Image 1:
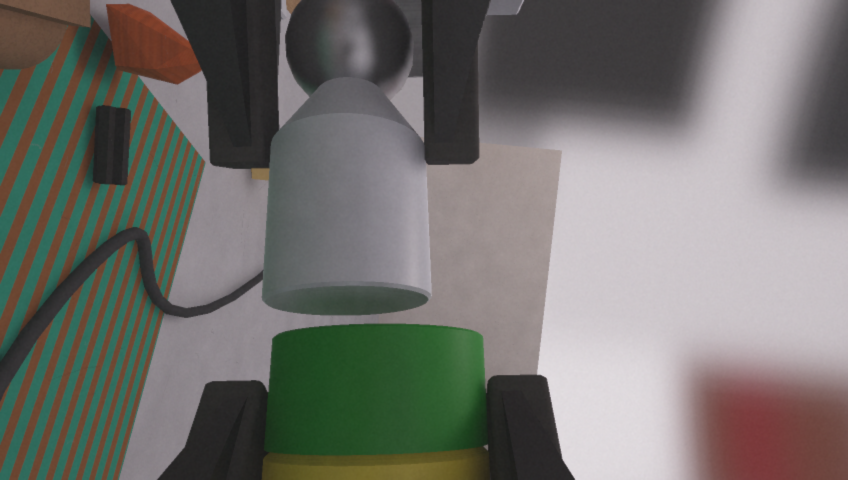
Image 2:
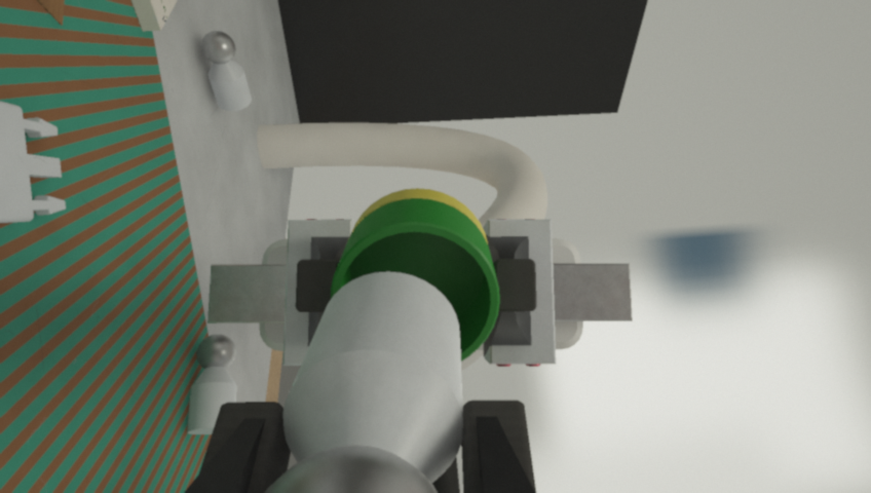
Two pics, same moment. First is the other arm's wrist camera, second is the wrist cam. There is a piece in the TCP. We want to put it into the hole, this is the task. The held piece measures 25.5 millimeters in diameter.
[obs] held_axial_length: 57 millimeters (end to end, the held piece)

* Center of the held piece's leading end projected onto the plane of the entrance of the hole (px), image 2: (392, 320)
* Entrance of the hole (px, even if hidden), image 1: (379, 338)
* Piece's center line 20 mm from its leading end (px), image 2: (377, 403)
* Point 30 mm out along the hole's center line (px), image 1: (381, 163)
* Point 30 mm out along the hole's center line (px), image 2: (408, 403)
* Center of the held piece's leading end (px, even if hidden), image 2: (390, 333)
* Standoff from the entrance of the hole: 5.0 mm
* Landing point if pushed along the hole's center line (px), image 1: (347, 335)
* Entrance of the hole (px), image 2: (415, 302)
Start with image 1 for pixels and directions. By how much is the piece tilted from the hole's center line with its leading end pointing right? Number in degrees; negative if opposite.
1.3
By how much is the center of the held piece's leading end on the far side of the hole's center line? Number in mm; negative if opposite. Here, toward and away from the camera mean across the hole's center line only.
-3.2
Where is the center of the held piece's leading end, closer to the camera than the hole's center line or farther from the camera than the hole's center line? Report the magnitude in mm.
3.2 mm closer
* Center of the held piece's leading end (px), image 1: (348, 302)
